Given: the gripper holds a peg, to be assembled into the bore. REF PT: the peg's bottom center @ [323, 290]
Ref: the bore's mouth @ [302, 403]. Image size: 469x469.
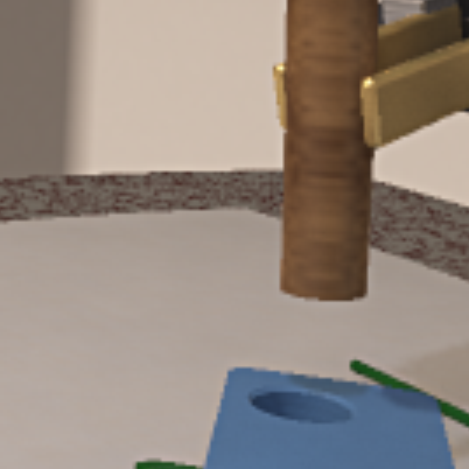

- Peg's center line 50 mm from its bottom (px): [330, 90]
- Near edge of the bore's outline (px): [300, 419]
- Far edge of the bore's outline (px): [304, 388]
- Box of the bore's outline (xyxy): [252, 387, 352, 421]
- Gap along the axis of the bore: 30.1 mm
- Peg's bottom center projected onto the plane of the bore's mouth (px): [309, 404]
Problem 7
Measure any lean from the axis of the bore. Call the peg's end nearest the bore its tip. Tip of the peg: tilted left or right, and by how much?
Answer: Right by 4°
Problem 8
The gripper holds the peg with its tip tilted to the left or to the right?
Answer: The tip is tilted to the right.
